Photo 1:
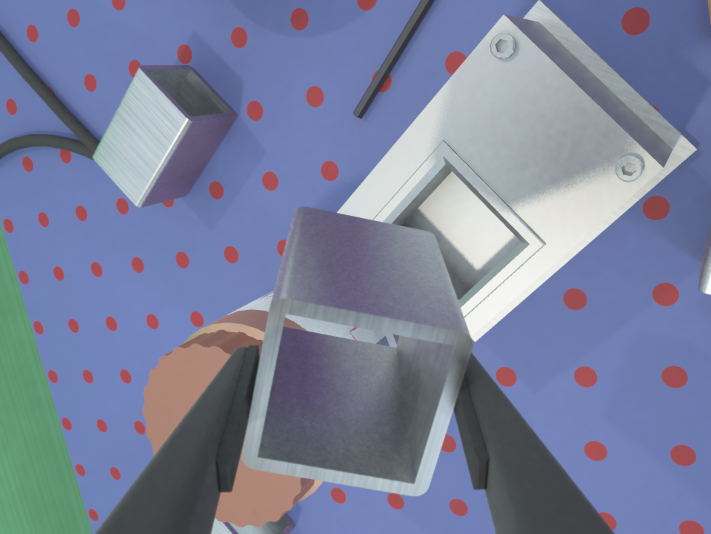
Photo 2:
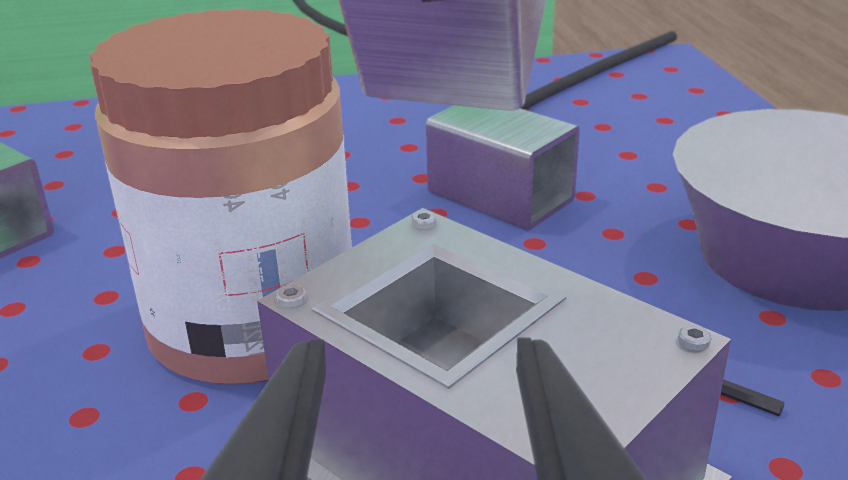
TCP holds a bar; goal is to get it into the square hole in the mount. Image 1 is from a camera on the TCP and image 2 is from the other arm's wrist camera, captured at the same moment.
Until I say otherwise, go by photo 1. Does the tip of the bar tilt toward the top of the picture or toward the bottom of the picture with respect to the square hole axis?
Up
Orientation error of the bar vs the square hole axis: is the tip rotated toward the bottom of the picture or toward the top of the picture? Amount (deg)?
Up, 5°
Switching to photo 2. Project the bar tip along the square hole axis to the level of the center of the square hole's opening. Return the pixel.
(457, 302)
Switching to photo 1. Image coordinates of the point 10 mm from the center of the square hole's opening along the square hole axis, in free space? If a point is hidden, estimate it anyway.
(432, 248)
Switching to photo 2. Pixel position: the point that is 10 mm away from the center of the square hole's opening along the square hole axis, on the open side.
(438, 263)
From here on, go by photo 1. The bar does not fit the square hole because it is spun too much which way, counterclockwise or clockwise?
counterclockwise
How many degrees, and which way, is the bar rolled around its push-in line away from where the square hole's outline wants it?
28° counterclockwise.
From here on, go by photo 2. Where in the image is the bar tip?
(456, 41)
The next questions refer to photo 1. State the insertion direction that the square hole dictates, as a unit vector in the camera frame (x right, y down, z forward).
[0.45, -0.26, 0.85]
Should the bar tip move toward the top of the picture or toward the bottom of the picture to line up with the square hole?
Down
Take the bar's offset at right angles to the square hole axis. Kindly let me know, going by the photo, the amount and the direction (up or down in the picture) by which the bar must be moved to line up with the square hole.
Down, 4 mm
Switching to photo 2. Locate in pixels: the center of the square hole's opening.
(439, 300)
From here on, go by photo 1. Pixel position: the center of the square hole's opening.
(445, 240)
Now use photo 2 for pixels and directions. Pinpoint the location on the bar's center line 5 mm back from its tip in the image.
(453, 22)
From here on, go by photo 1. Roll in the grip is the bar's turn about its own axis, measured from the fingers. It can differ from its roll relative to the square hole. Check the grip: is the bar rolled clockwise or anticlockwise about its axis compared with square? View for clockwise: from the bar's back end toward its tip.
Clockwise
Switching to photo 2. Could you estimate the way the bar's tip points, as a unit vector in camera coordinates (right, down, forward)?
[0.12, 0.52, 0.85]
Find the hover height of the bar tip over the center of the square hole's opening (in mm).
60 mm
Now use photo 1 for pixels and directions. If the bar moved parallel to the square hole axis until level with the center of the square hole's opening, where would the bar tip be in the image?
(447, 226)
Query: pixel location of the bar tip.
(352, 285)
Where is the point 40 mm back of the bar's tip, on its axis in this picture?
(353, 385)
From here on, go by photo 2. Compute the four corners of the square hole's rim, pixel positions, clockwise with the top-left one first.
(342, 305), (433, 249), (535, 296), (446, 362)
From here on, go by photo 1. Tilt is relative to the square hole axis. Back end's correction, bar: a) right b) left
b
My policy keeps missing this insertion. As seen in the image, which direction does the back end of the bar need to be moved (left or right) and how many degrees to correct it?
Left, 27 degrees
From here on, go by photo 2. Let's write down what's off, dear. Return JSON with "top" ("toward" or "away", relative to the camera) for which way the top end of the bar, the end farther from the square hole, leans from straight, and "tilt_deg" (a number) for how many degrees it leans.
{"top": "toward", "tilt_deg": 27}
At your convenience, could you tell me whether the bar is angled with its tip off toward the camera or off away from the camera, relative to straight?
Away
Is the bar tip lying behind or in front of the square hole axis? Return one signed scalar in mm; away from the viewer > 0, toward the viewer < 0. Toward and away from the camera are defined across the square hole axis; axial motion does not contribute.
0
